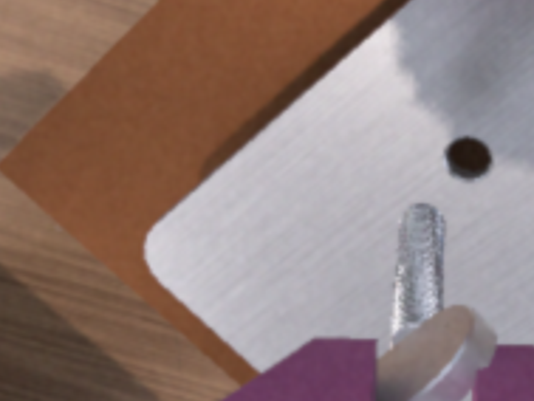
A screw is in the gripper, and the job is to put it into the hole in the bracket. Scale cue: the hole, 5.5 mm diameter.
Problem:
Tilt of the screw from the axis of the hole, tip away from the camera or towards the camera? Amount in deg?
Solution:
away, 6°
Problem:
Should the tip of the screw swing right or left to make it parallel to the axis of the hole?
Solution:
right
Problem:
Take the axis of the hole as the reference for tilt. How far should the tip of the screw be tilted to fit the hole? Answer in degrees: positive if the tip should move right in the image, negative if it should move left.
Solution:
+8°
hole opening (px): (468, 159)
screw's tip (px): (422, 222)
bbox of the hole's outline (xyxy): [445, 138, 490, 180]
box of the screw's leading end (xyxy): [400, 202, 444, 241]
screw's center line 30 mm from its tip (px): (414, 371)
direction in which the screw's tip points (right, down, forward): [-0.01, -0.55, 0.84]
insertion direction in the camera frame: [0.15, -0.59, 0.79]
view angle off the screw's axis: 26°
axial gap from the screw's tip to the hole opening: 17.4 mm
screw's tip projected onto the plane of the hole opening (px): (447, 151)
